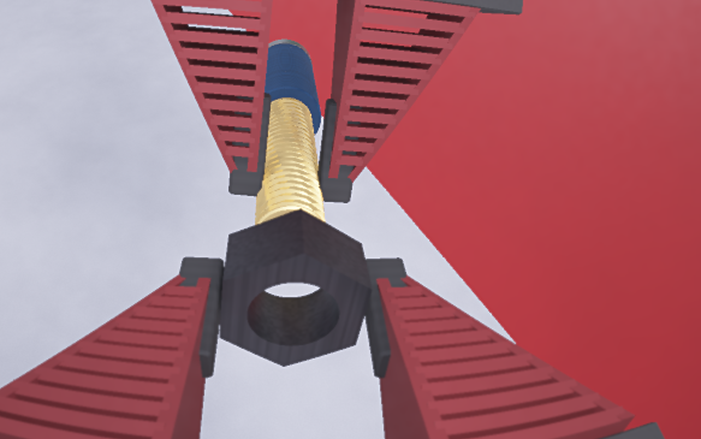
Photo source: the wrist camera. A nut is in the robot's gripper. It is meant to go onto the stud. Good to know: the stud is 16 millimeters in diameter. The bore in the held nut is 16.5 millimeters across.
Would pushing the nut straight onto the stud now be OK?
Yes. It's lined up and straight, so push it straight on.
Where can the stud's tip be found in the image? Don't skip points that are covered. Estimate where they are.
(290, 236)
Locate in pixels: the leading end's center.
(291, 267)
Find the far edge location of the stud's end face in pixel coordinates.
(291, 261)
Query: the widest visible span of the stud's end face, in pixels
68
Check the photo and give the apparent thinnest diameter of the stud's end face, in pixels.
52
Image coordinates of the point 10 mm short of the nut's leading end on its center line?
(292, 302)
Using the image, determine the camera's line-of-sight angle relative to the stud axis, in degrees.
38
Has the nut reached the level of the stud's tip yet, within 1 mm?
No
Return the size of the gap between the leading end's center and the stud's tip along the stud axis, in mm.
10
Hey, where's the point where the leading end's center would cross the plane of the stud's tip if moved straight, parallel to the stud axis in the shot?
(290, 236)
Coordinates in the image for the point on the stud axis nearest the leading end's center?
(291, 268)
